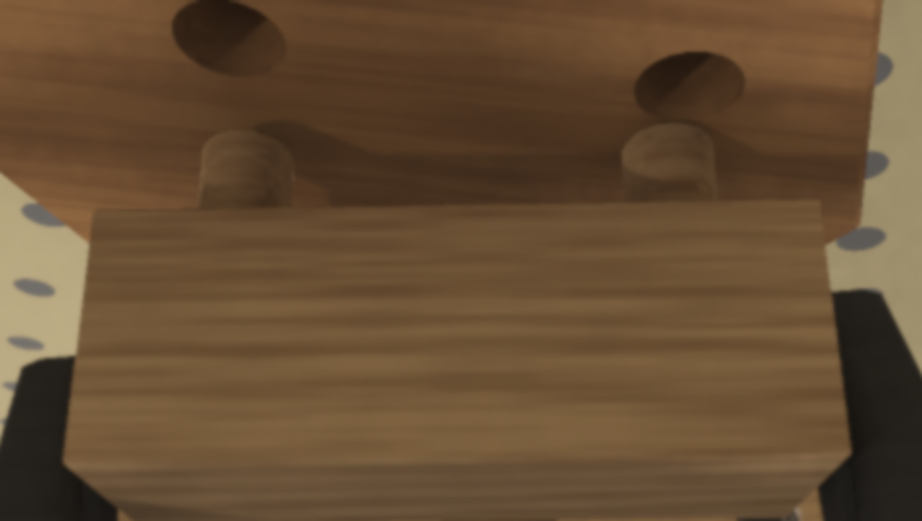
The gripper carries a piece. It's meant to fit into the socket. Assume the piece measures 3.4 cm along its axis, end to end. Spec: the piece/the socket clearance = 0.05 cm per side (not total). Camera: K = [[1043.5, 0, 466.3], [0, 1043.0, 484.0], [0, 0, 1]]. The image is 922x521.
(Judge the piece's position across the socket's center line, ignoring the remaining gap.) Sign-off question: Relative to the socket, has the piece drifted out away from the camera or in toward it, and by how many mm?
Out away from the camera, 10.3 mm
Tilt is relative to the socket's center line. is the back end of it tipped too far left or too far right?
right
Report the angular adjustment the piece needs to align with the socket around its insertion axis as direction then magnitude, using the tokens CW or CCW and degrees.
CW 7
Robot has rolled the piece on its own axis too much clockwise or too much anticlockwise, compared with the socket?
anticlockwise
